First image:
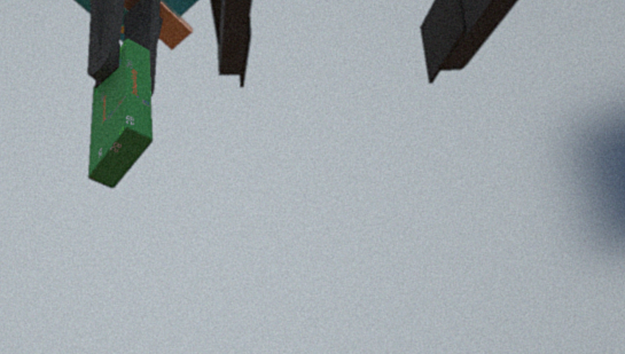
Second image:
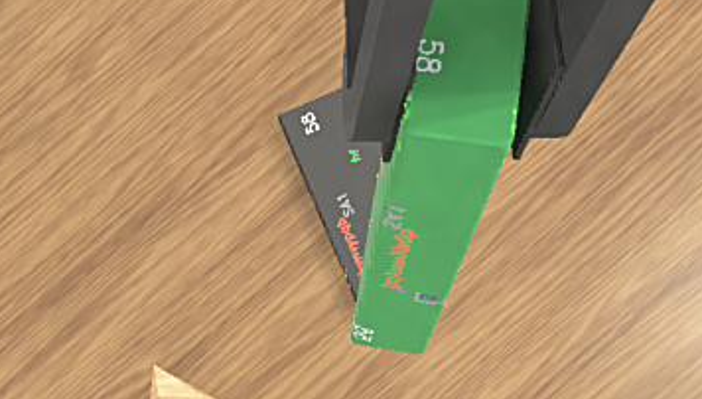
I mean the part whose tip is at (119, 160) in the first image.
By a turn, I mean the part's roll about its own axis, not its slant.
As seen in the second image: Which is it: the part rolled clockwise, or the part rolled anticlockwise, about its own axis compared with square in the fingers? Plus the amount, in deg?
12° clockwise

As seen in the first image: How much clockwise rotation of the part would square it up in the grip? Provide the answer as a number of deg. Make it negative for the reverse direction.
12

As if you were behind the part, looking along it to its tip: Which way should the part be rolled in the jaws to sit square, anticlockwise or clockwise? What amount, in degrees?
12° anticlockwise

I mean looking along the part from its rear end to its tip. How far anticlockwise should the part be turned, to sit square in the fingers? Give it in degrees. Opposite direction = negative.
12
